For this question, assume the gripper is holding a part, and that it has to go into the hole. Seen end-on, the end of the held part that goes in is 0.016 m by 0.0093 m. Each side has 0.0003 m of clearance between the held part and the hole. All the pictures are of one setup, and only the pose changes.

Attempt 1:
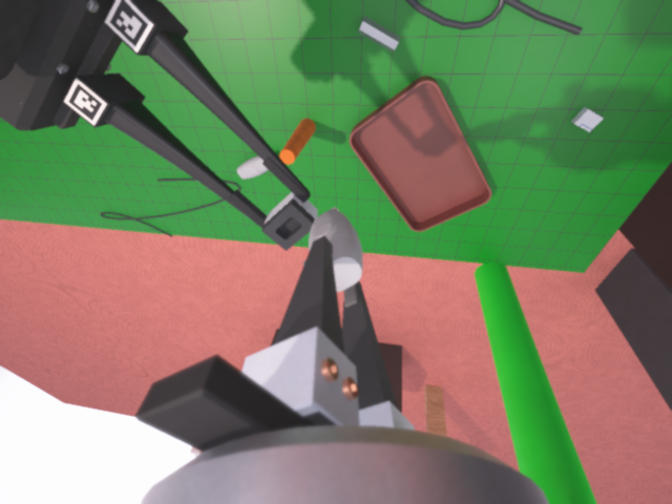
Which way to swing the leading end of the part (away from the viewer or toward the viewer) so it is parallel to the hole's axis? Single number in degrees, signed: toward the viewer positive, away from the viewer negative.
9
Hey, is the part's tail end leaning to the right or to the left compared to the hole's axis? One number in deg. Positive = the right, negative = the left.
4
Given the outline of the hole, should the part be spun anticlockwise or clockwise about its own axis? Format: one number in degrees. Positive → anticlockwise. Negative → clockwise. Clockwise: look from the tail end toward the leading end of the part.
10
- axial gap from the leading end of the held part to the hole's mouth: 2.9 mm

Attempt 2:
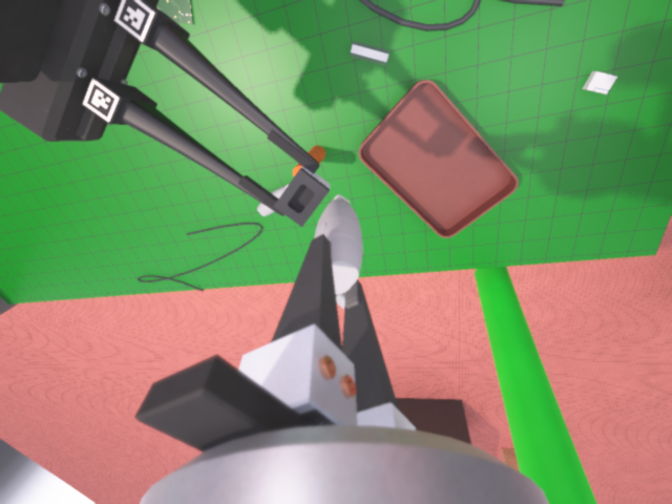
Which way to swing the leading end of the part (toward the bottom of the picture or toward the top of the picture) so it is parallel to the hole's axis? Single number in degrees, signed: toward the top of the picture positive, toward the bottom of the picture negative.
-12
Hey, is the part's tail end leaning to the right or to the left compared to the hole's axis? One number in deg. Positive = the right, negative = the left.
1
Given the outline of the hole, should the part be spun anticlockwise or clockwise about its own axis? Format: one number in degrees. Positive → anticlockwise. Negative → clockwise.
-4
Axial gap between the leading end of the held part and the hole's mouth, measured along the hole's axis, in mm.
Can't tell exactly from nearly end-on: about 0 to 7 mm. A look from the side would settle it.

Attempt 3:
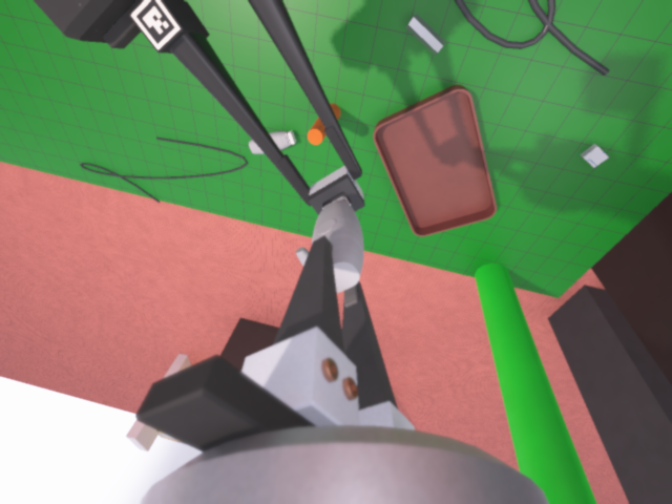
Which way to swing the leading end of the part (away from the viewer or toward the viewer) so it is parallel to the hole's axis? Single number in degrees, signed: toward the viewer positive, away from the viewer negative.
0
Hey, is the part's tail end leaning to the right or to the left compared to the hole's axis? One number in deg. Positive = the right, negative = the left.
0
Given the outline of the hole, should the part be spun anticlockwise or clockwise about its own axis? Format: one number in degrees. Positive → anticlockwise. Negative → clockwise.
0
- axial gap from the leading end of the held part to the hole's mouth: 5.3 mm

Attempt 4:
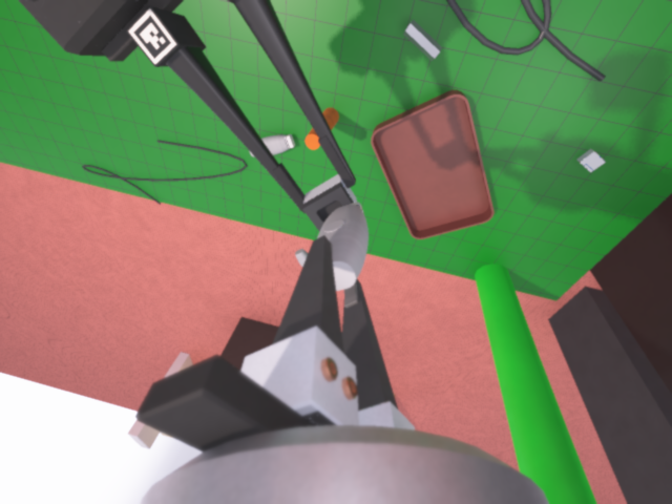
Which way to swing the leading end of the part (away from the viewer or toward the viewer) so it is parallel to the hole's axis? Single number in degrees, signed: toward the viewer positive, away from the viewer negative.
3
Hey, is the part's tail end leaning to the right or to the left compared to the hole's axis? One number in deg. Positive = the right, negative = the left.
-8
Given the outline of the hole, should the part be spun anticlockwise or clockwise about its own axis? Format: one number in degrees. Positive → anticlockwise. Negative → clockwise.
9
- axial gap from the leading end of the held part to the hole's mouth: 6.3 mm

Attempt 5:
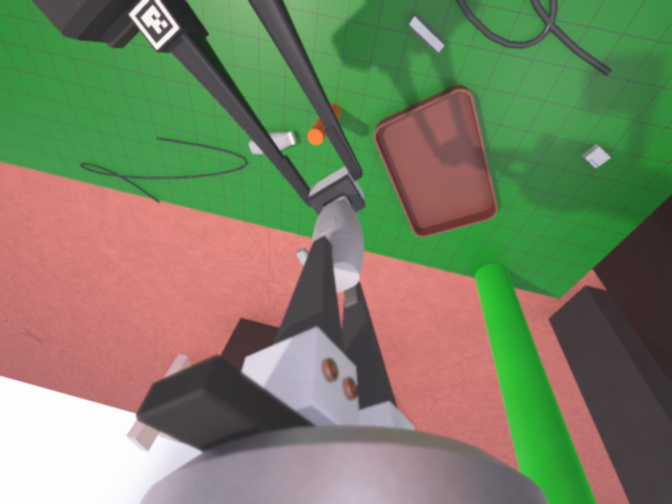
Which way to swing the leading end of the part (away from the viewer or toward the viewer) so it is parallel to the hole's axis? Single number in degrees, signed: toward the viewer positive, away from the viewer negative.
0
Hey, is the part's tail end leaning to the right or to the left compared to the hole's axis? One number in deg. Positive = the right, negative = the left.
0
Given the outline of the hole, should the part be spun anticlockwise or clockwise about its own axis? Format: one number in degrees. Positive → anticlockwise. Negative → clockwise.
0
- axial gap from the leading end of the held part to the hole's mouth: 3.6 mm

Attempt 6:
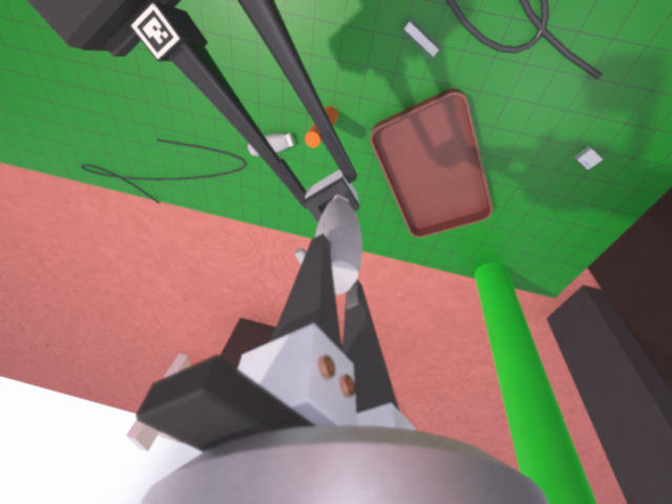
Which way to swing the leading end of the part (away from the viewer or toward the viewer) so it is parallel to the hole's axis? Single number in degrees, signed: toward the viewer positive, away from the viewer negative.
0
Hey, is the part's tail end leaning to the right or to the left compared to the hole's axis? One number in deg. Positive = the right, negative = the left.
0
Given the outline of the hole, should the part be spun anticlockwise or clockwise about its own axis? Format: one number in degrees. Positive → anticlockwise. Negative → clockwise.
-30
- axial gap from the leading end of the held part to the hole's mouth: 8.5 mm

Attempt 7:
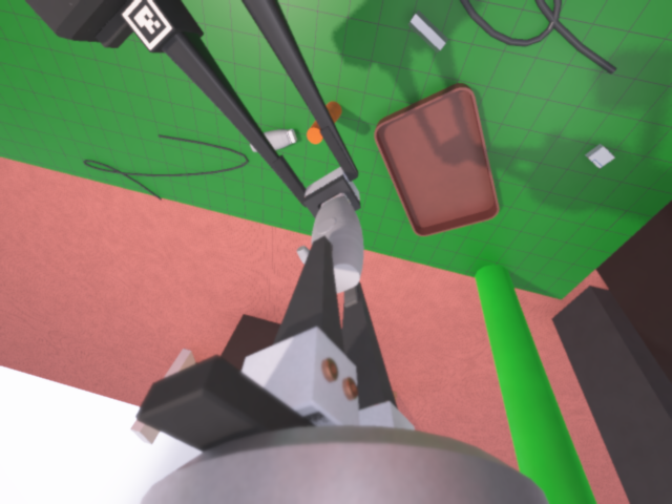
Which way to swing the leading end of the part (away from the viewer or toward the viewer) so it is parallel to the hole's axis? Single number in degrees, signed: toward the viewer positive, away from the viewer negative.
-2
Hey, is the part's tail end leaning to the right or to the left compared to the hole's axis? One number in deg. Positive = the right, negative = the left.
2
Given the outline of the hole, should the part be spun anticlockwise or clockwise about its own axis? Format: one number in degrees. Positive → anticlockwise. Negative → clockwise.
0
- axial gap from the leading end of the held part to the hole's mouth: 2.9 mm

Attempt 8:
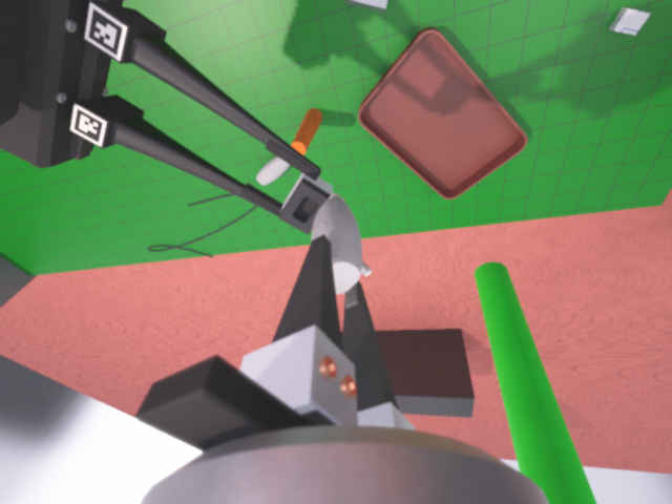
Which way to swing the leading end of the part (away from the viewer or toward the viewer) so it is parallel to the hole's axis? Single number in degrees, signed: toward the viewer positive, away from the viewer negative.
-1
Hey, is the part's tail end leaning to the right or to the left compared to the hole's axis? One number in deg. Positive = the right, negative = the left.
3
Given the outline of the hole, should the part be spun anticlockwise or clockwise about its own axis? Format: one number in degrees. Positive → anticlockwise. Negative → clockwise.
4
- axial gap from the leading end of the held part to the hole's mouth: 0.5 mm
